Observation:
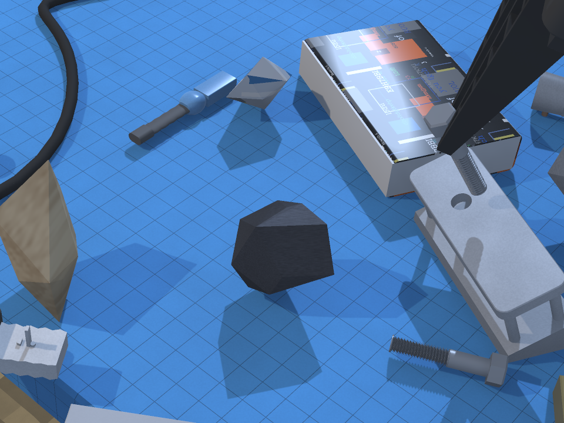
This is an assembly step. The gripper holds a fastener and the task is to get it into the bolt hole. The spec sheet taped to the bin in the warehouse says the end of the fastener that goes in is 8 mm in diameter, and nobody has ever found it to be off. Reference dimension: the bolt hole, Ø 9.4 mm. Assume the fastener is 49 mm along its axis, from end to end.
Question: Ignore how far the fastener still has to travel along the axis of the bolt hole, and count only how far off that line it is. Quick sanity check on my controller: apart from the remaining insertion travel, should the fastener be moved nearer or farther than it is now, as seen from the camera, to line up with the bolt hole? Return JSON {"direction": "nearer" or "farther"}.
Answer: {"direction": "farther"}
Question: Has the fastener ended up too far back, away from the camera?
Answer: No
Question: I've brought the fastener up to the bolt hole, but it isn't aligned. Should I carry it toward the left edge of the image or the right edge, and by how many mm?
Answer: The left edge, 9 mm
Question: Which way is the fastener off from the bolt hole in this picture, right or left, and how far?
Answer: Right, 9 mm
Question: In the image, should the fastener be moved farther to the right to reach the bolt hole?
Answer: No
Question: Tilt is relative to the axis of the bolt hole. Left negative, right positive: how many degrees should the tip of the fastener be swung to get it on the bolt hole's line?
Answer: -10°
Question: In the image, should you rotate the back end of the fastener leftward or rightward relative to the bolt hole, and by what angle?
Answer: Rightward, 10°
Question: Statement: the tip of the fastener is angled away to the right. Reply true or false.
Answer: true
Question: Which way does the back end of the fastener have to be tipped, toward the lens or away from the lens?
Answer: Toward the lens
